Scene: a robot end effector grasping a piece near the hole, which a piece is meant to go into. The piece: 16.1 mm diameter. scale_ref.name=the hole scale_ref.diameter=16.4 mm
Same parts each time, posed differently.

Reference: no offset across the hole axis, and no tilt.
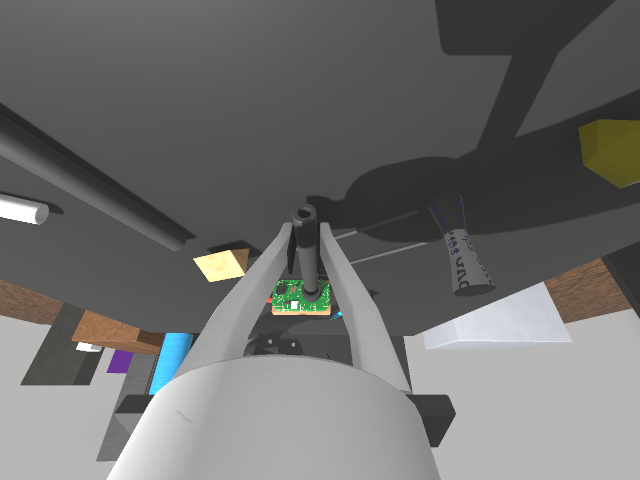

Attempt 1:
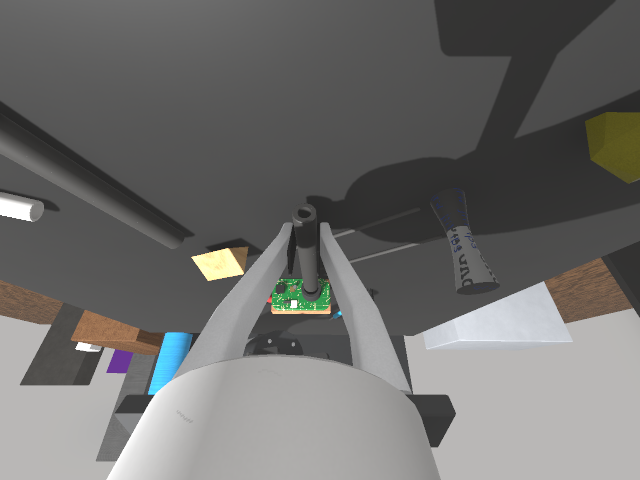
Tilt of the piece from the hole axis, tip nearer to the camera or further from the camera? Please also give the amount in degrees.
0 degrees
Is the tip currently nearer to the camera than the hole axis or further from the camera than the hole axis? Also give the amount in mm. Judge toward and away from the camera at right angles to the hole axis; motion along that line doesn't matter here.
further, 0.1 mm

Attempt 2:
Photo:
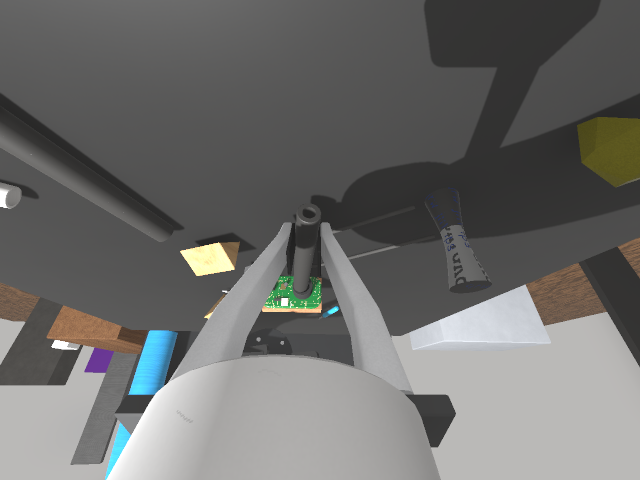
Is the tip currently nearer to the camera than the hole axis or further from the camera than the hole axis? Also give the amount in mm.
nearer, 1.1 mm

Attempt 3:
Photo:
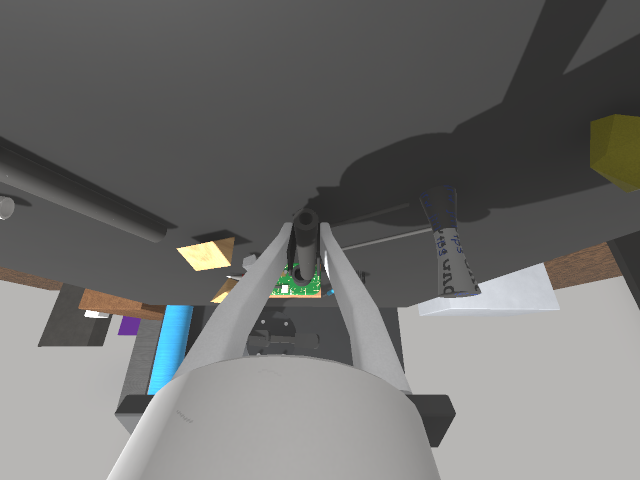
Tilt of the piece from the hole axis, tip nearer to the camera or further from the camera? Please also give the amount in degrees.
further, 1 degree

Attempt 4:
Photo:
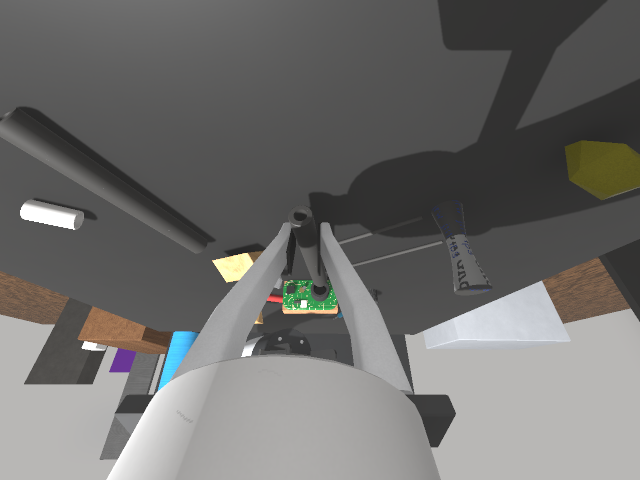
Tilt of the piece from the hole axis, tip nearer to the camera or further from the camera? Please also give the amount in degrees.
further, 3 degrees
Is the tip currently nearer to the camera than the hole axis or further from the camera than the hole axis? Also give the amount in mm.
further, 0.1 mm
